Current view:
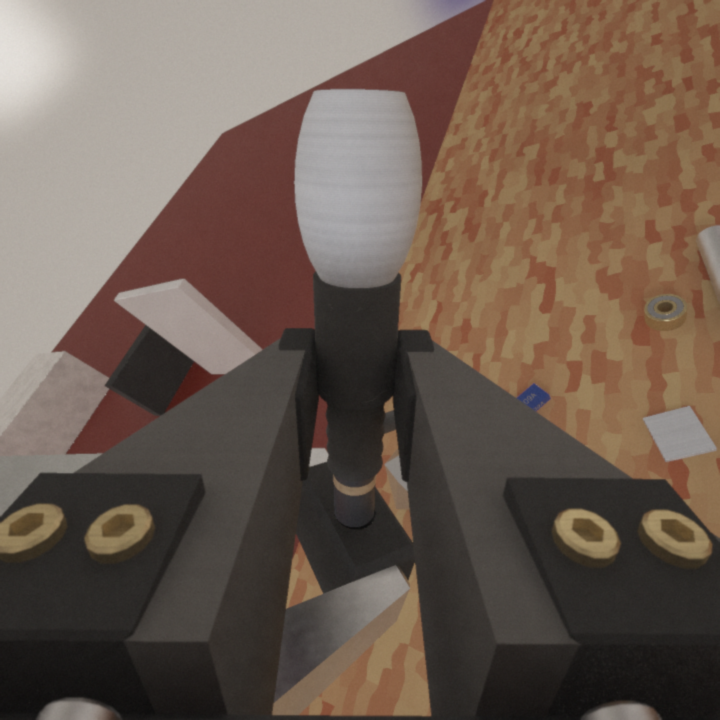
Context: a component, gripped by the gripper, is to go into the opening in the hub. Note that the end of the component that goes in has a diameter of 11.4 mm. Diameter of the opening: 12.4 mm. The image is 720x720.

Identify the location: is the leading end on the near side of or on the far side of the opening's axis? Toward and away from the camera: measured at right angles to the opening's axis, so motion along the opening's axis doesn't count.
near side
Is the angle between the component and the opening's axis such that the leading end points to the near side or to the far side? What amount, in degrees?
near side, 3.6°
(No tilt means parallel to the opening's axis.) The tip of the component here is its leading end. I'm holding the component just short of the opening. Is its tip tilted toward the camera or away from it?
Toward the camera.
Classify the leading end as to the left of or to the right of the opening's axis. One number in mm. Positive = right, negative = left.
-0.1
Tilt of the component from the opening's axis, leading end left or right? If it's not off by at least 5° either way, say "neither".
right
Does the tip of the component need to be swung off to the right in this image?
No.
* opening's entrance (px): (355, 510)
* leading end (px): (354, 511)
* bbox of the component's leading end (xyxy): [335, 497, 373, 527]
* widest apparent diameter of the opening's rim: 42 px
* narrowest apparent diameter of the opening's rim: 35 px
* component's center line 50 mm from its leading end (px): (356, 358)
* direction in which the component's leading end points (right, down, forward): [-0.02, 0.88, 0.48]
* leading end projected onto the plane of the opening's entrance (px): (352, 519)
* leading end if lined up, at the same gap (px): (356, 502)
